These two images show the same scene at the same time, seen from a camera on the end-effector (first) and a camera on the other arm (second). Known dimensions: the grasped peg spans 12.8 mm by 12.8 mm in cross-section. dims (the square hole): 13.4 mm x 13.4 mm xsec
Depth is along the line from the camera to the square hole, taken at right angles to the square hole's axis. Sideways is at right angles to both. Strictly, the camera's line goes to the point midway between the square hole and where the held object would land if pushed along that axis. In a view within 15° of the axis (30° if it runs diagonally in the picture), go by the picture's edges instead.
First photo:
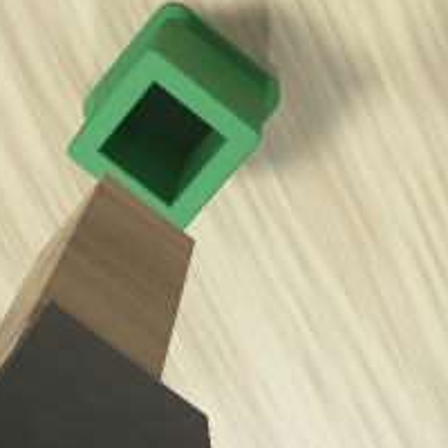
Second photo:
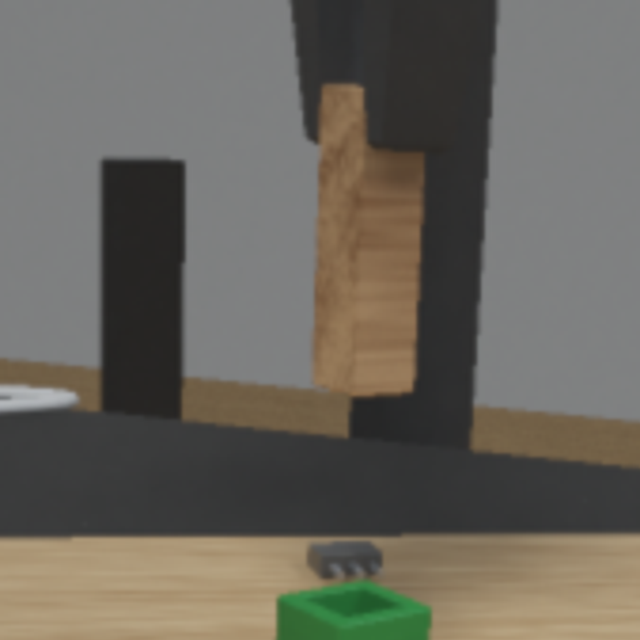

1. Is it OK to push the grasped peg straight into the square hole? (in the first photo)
Yes. It's lined up and straight, so guide it straight in.
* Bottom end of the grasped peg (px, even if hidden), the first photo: [117, 245]
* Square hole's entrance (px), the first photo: [162, 145]
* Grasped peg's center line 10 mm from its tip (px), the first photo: [102, 280]
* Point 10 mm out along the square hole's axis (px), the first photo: [153, 166]
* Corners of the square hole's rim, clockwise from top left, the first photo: [154, 81], [227, 139], [170, 206], [98, 150]
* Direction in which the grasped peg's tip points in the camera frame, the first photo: [-0.05, -0.34, 0.94]
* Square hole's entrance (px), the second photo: [354, 601]
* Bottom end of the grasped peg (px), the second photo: [362, 389]
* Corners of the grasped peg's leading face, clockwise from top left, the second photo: [314, 385], [369, 382], [409, 392], [354, 396]
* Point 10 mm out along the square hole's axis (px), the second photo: [356, 548]
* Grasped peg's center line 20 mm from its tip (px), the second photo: [366, 274]
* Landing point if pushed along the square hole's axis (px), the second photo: [353, 601]
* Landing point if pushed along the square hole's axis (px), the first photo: [160, 143]
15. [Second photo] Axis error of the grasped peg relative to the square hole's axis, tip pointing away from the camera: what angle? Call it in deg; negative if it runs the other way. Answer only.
-0.1
